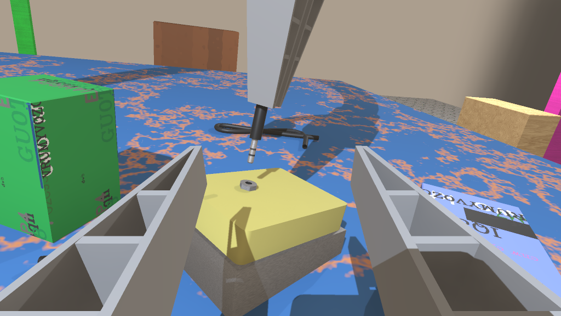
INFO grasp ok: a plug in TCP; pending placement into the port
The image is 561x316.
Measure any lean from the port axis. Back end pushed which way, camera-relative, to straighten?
Toward the camera.

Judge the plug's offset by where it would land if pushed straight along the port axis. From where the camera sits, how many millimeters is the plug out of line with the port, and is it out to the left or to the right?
2 mm, to the left

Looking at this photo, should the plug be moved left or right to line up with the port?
It should be moved right.

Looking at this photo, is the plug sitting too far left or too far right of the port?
It's sitting too far left.
